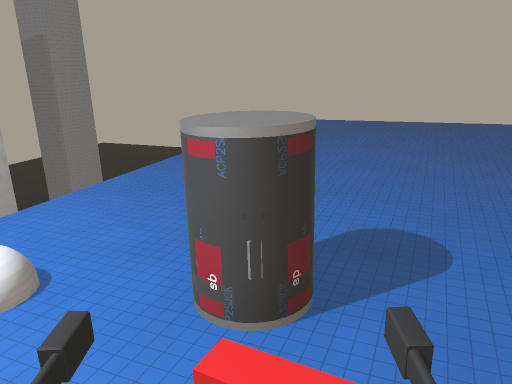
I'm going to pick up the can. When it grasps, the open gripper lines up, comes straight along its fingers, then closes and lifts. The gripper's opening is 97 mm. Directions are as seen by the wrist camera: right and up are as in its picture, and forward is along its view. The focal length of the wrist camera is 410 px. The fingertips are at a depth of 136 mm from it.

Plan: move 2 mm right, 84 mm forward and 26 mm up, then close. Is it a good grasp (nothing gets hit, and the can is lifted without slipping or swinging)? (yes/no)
no

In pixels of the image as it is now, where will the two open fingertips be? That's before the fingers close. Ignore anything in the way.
(158, 226) and (339, 223)
